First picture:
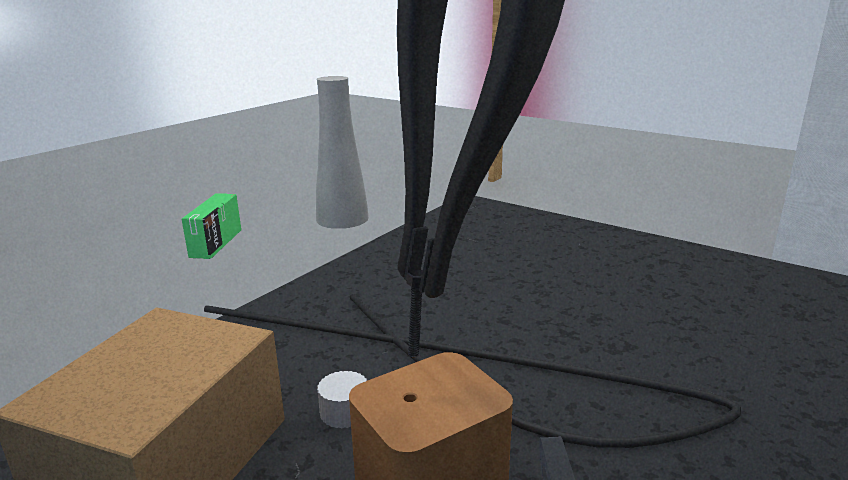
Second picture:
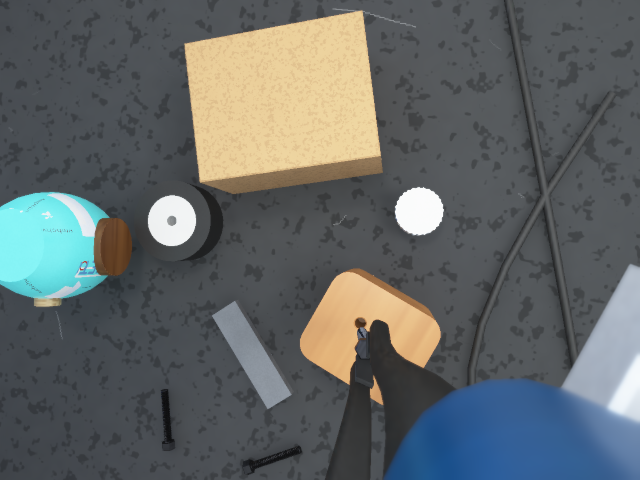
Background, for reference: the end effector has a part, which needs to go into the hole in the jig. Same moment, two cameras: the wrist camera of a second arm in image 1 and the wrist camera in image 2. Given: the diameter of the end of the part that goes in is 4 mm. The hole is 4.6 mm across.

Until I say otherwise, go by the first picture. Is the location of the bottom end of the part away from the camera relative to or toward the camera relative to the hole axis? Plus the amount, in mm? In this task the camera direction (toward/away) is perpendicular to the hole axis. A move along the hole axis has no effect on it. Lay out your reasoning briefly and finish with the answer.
Tip at (413,354), hole at (410,397)
Gap along the axis ≈ 17.0 mm
Pushed straight in, it lands at (414,395)
Its miss has a component of 2.0 px away from the camera
Scale that way ≈ 1.75 px/mm
Offset = 2.0 / 1.75 = 1.1 mm
Final answer: away, 1.1 mm
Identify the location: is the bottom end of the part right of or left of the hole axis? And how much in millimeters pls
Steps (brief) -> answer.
Tip at (413,354), hole at (410,397)
Gap along the axis ≈ 17.0 mm
Pushed straight in, it lands at (414,395)
Its miss has a component of 4.5 px right
Scale that way ≈ 2.8 px/mm
Offset = 4.5 / 2.8 = 1.6 mm
Final answer: right, 1.6 mm
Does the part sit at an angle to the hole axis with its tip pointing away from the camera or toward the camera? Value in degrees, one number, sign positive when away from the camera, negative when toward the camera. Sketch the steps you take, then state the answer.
If it were straight, the part would be seen about 56° from end-on
It's seen about 61° from end-on
Its tail end leans 61 - 56 = 5° away from the camera, so its tip points toward the camera
Final answer: -5
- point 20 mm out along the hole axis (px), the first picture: (408,349)
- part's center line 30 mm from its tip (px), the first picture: (417,274)
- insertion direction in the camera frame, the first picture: [0.01, 0.92, 0.39]
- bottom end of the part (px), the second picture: (361,332)
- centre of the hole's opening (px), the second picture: (360,323)
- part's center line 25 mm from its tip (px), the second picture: (365,346)
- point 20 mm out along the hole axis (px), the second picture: (356,331)
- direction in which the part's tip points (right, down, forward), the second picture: [0.03, 0.00, 1.00]
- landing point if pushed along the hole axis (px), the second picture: (364,325)
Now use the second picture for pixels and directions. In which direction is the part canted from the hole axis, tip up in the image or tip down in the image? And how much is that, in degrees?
up, 1 deg
